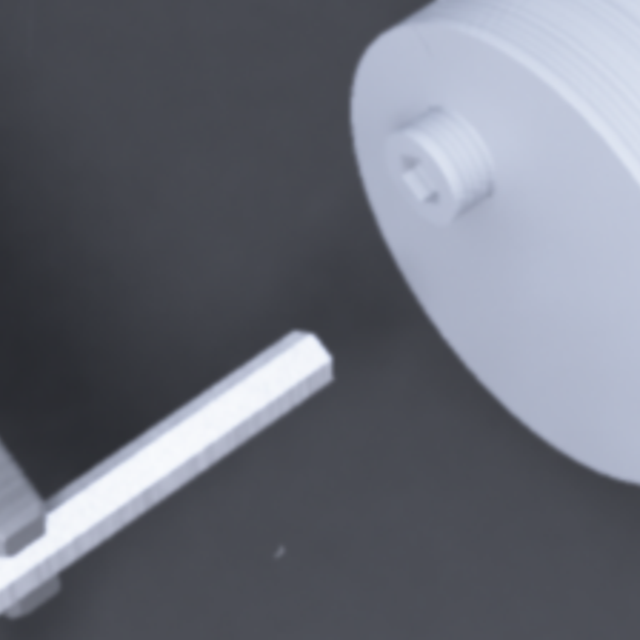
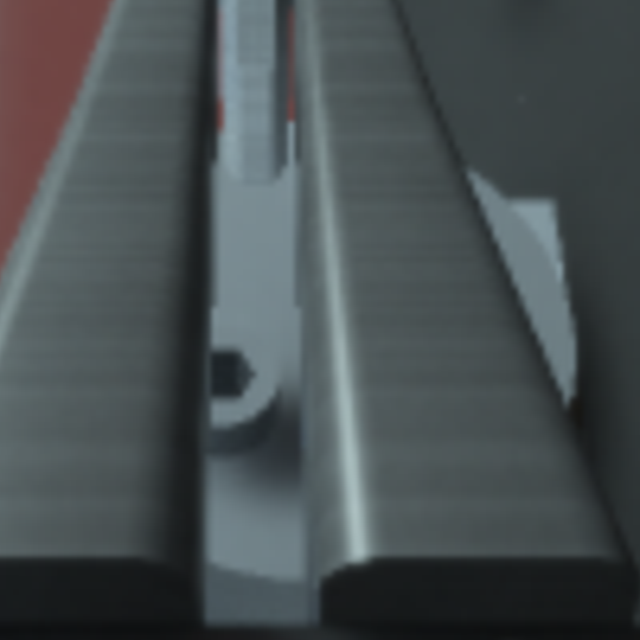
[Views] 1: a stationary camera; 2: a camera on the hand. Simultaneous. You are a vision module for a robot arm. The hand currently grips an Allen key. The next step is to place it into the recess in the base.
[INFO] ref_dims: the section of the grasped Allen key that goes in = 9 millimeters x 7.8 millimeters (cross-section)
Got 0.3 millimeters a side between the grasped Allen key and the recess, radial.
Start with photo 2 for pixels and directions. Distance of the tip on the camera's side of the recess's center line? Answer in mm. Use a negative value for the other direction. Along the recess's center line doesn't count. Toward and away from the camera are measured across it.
-12.4

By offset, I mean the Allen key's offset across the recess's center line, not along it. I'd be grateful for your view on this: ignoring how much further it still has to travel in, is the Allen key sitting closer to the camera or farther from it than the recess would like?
farther
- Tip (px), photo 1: (316, 353)
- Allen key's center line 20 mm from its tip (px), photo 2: (255, 66)

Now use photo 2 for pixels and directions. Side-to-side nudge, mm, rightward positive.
-5.1 mm

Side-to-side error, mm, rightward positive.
5.1 mm

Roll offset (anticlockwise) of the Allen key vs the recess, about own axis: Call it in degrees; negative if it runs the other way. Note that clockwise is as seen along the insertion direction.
1.7
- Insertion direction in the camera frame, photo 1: [0.69, -0.52, 0.50]
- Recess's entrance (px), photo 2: (222, 374)
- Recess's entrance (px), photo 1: (419, 179)
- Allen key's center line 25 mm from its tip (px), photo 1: (183, 445)
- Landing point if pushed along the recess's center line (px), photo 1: (475, 242)
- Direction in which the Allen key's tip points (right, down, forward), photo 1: [0.69, -0.52, 0.50]
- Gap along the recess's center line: 32.0 mm
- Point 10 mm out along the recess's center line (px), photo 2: (222, 334)
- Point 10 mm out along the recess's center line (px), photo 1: (370, 212)
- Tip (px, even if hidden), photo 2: (256, 165)
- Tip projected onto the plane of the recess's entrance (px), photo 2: (256, 302)
